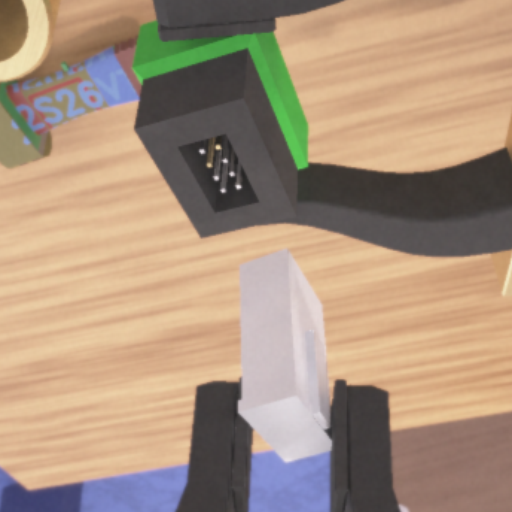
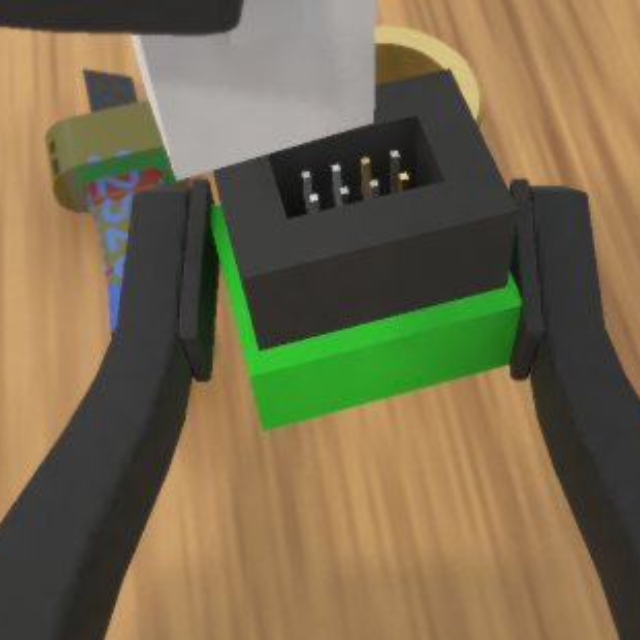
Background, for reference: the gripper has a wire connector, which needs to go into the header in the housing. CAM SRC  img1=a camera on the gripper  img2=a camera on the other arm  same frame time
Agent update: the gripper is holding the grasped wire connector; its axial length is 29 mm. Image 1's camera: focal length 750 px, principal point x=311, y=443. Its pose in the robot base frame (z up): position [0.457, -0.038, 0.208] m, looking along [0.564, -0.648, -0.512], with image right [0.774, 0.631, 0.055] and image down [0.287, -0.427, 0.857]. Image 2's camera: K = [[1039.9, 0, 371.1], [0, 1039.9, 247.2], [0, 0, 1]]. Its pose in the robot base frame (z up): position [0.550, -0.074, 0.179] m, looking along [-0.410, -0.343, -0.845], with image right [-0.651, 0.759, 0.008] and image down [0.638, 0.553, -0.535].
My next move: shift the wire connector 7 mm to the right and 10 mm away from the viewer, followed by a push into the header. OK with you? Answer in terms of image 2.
No. Swing the wire connector's rear end 4.4 degrees away from the viewer, pivoting on its tip. Roll it 4.6 degrees clockwise, as seen from its rear end. Then make that move, and push it straight in.
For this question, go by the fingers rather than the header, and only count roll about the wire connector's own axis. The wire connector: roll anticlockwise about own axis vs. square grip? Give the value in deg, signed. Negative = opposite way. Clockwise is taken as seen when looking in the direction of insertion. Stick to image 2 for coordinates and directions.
24.5
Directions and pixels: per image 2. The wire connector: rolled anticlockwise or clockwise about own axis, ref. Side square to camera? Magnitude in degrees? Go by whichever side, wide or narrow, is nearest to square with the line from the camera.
11.8 degrees anticlockwise
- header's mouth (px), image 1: x=220, y=175
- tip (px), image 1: x=282, y=284
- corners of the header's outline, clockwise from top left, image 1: x=177, y=146, x=226, y=133, x=259, y=202, x=214, y=212
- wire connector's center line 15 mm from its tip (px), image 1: x=286, y=355
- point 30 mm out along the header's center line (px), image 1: x=206, y=311
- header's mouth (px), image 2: x=354, y=165
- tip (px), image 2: x=259, y=110
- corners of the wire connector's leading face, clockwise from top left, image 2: x=147, y=97, x=335, y=45, x=373, y=125, x=177, y=183
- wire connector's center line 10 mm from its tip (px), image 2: x=247, y=14
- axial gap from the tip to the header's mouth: 19 mm
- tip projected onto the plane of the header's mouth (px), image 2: x=283, y=260
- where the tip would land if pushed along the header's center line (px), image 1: x=285, y=202
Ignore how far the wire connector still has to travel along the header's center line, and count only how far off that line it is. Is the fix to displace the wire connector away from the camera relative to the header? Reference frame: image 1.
No
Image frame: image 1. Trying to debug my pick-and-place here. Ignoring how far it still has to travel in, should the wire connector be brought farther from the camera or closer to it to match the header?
Closer
